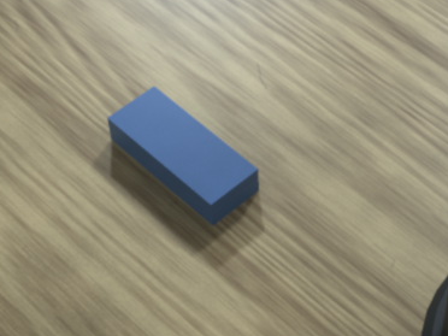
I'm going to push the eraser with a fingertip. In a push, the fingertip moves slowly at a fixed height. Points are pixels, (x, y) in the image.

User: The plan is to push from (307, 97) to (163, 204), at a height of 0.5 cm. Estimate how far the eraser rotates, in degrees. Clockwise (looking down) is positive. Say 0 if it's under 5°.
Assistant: 60
